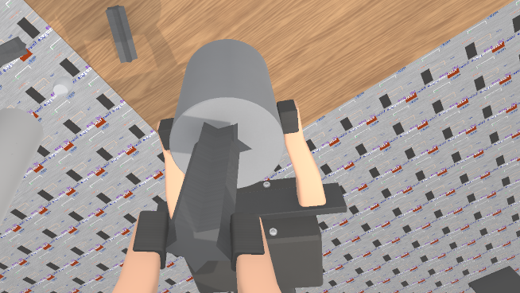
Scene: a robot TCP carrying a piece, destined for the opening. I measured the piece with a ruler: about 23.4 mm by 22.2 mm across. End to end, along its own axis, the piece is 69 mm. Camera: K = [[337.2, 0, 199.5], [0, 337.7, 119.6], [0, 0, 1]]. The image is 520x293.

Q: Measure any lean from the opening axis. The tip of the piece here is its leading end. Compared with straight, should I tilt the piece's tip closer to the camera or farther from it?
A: Closer to the camera.

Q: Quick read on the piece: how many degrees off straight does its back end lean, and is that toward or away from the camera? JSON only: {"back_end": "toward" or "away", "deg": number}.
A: {"back_end": "toward", "deg": 6}

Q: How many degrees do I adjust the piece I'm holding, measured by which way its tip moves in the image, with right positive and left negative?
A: -5°

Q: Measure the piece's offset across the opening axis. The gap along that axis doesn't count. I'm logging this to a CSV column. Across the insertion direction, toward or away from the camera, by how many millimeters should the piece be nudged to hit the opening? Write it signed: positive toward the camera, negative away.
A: -4

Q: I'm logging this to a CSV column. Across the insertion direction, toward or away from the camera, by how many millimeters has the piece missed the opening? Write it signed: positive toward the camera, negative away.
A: 4

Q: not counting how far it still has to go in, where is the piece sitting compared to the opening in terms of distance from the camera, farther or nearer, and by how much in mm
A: nearer, 4 mm

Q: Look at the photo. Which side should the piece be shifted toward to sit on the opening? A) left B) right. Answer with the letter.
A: B

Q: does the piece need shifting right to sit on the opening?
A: yes

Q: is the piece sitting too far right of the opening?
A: no

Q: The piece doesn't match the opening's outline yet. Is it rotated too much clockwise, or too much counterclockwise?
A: It's rotated too much clockwise.
